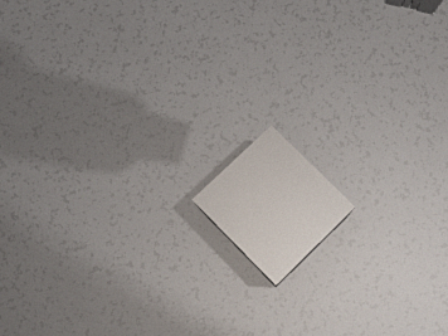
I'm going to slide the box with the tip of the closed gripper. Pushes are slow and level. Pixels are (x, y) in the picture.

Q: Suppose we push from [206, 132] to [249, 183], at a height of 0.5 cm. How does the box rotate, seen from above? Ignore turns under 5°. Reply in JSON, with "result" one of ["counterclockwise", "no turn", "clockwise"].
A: {"result": "no turn"}
